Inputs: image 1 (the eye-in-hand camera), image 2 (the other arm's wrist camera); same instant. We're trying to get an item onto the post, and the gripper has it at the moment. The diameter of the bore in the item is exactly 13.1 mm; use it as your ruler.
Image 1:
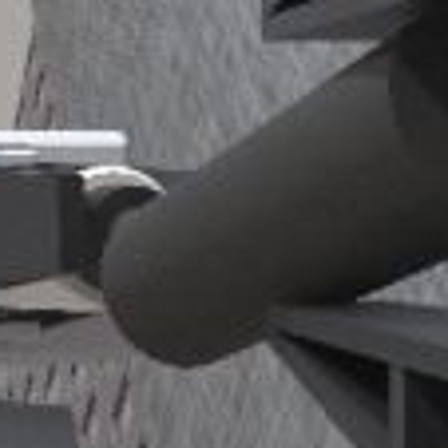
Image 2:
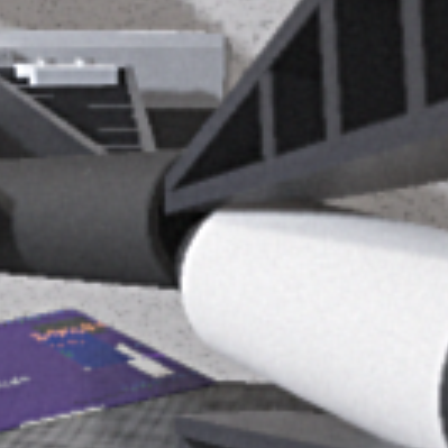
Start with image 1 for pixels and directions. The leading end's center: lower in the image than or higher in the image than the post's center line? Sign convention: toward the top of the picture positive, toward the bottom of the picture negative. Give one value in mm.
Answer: -5

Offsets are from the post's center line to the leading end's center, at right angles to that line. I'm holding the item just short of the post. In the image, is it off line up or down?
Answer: down

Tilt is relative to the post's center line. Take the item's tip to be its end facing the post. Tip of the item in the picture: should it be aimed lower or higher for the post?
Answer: higher

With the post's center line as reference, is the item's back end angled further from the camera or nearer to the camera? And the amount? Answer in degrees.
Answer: 7° further

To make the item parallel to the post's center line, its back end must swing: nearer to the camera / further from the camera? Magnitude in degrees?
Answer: 7° nearer

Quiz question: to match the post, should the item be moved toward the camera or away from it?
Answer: Away from it
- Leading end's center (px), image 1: x=176, y=285
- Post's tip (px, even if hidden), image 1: x=153, y=235
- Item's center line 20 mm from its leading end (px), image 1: x=278, y=229
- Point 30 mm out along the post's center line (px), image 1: x=271, y=223
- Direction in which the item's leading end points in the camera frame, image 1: [-0.27, 0.33, 0.90]
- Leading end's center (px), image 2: x=206, y=220
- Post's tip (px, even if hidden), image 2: x=207, y=258
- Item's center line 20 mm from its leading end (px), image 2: x=107, y=218
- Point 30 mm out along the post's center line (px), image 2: x=108, y=222
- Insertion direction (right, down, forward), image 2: [0.18, 0.14, -0.97]
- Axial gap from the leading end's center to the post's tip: 12 mm
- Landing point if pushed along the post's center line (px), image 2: x=255, y=235
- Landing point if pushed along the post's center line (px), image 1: x=134, y=285
